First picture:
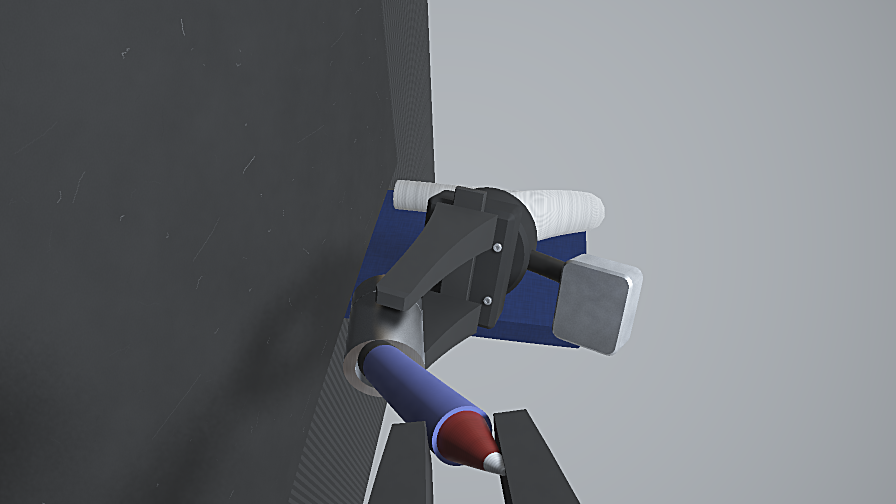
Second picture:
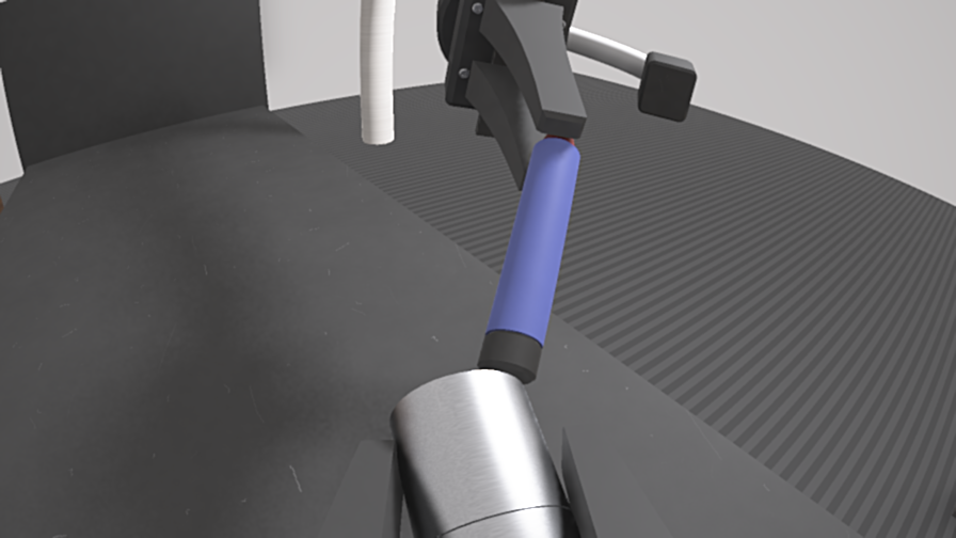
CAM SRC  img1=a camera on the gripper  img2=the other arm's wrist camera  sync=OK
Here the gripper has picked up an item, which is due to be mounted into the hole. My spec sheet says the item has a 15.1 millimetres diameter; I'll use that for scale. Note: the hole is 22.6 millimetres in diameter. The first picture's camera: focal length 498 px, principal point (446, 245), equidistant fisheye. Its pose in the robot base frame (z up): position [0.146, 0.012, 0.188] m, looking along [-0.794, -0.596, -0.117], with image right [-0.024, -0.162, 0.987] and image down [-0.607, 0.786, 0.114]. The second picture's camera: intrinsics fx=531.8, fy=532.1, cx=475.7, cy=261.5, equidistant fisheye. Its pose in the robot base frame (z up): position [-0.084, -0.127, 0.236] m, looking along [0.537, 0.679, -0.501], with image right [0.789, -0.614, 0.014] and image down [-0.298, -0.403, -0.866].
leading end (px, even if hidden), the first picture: (377, 359)
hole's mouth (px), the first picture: (383, 370)
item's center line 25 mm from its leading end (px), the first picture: (398, 379)
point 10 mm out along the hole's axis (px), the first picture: (383, 388)
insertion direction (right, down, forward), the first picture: [-0.07, -0.51, 0.86]
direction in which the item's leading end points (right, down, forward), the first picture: [-0.39, -0.03, 0.92]
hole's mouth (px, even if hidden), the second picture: (458, 412)
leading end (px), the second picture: (505, 375)
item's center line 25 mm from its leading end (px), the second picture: (526, 287)
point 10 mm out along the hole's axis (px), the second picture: (448, 377)
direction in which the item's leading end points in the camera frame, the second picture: [-0.25, 0.85, -0.47]
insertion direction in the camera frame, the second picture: [0.26, 0.67, -0.70]
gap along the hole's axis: 8.8 mm
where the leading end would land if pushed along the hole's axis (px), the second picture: (516, 404)
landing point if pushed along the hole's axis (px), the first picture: (378, 343)

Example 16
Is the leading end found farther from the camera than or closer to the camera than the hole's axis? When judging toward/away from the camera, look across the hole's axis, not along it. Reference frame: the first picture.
closer

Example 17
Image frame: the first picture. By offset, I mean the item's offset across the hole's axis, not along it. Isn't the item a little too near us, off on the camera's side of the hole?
Yes

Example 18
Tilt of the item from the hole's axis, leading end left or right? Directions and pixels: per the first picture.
left

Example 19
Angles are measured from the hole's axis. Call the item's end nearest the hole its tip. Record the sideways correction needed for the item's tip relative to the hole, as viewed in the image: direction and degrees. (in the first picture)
Right, 16.4°

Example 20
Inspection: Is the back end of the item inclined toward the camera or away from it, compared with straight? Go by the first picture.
The back end is inclined 29.8° toward the camera.

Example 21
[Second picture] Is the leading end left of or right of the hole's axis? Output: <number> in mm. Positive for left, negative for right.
-13.3

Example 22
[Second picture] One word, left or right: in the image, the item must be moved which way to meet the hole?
left
